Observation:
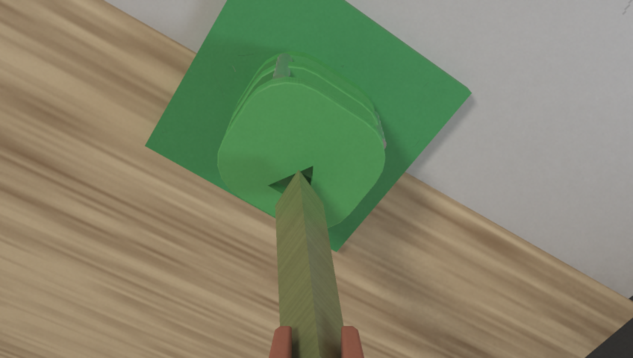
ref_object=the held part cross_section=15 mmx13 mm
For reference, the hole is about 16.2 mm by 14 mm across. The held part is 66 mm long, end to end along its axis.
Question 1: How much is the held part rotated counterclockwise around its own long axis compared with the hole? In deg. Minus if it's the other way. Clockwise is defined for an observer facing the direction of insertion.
+34
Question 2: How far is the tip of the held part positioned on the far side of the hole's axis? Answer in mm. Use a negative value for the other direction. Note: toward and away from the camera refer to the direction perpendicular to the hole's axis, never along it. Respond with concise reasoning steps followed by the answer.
Tip at (299, 192), hole at (297, 187)
Gap along the axis ≈ 5.7 mm
Pushed straight in, it lands at (299, 184)
Its miss has a component of 3.4 px closer to the camera
Scale that way ≈ 2.74 px/mm
Offset = 3.4 / 2.74 = 1.2 mm
Answer: -1.2
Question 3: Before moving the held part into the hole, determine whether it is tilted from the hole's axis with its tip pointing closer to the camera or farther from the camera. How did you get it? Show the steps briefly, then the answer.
If it were straight, the held part would be seen about 30° from end-on
It's seen about 36° from end-on
Its rear end leans 36 - 30 = 6° farther from the camera, so its tip points closer to the camera
Answer: closer
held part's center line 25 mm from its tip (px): (304, 246)
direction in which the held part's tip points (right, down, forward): [-0.09, -0.56, 0.82]
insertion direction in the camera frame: [0.00, -0.48, 0.88]
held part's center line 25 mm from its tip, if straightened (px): (295, 239)
